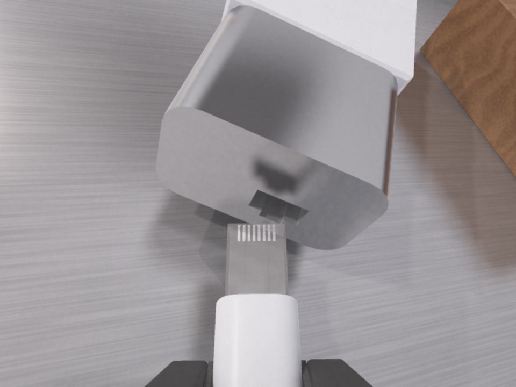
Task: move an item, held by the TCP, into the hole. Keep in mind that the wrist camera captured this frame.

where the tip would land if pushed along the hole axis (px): [265, 201]
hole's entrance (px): [278, 208]
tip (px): [256, 229]
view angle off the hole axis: 56.4°
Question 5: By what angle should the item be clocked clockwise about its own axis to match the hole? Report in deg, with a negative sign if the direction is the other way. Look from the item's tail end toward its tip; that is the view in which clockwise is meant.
+16.9
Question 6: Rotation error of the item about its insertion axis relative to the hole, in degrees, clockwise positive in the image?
-16.9
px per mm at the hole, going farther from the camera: 2.5
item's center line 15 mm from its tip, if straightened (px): [235, 296]
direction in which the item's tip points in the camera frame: [-0.01, -0.86, 0.50]
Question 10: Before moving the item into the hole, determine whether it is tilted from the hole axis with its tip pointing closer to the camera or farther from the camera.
closer
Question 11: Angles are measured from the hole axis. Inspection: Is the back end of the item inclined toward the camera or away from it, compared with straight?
The back end is inclined 3.8° away from the camera.
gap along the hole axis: 7.3 mm
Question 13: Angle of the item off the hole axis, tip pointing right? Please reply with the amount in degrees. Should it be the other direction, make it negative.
-16.3
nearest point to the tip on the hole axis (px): [269, 235]
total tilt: 16.7°
